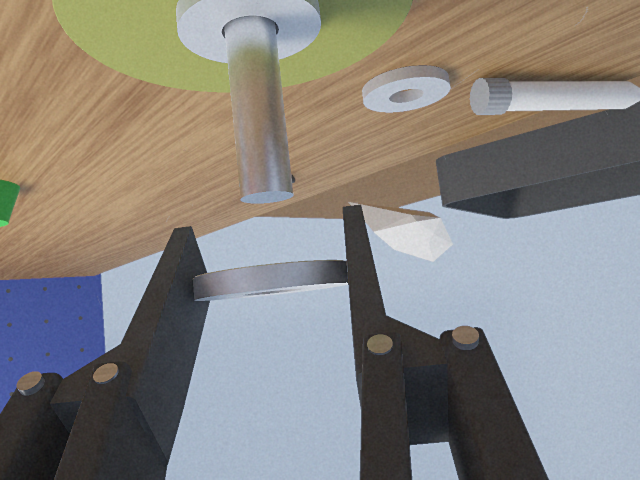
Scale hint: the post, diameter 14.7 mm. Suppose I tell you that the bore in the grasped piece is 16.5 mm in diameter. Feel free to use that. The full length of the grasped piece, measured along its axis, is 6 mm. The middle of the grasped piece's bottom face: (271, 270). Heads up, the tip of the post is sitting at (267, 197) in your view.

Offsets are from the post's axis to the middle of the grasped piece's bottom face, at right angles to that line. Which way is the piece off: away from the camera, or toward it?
toward
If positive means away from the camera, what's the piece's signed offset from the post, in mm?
-3.7 mm
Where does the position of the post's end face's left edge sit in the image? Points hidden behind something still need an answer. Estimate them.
(240, 200)
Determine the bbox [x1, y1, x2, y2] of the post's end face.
[240, 191, 293, 203]
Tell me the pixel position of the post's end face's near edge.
(266, 191)
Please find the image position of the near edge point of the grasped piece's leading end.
(270, 263)
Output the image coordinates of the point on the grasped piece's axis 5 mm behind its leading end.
(273, 289)
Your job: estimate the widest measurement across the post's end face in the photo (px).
53 px
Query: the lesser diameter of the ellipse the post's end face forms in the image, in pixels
11 px
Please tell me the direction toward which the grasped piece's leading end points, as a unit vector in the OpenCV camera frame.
[-0.11, -0.98, 0.13]
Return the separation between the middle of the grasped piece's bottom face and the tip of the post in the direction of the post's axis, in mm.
20.5 mm
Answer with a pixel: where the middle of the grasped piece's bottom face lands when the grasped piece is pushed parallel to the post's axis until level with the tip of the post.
(264, 194)
